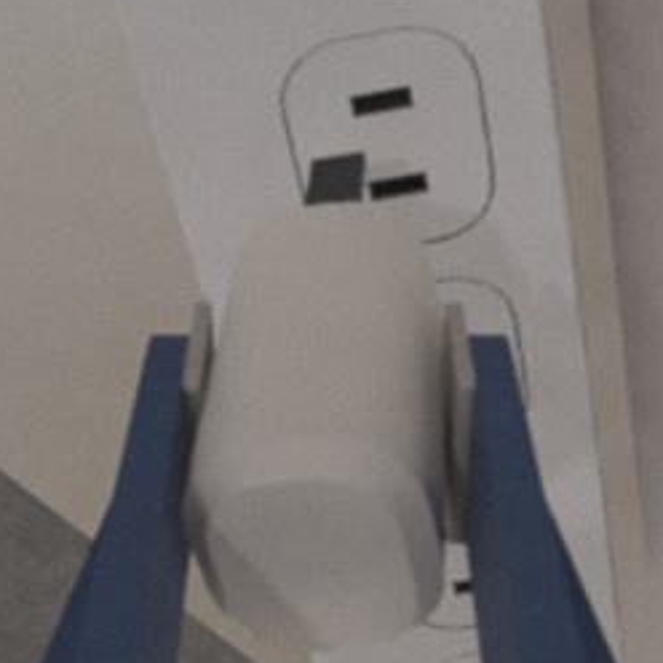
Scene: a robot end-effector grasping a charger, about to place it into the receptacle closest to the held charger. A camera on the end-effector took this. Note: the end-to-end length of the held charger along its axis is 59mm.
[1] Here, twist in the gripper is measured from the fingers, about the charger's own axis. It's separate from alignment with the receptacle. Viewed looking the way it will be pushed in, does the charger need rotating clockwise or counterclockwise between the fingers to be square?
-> clockwise
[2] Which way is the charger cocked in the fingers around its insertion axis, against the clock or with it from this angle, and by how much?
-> Against the clock, 13°
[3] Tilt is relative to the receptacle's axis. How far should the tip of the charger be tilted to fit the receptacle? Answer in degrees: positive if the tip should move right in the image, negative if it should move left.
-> -5°
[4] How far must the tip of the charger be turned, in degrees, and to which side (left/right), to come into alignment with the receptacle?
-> 5 degrees, left
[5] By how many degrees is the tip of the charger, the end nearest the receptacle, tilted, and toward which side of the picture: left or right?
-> 5° to the right
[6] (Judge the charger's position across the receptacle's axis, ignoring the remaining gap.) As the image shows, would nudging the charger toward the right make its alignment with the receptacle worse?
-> No
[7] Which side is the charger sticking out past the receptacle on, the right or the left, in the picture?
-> left
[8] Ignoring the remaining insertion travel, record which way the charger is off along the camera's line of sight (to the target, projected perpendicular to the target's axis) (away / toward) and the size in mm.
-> Toward, 0.9 mm
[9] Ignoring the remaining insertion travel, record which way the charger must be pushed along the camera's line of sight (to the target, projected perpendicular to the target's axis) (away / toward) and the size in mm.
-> Away, 0.9 mm
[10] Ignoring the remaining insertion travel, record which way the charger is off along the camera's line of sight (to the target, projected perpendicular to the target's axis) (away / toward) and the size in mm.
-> Toward, 0.9 mm
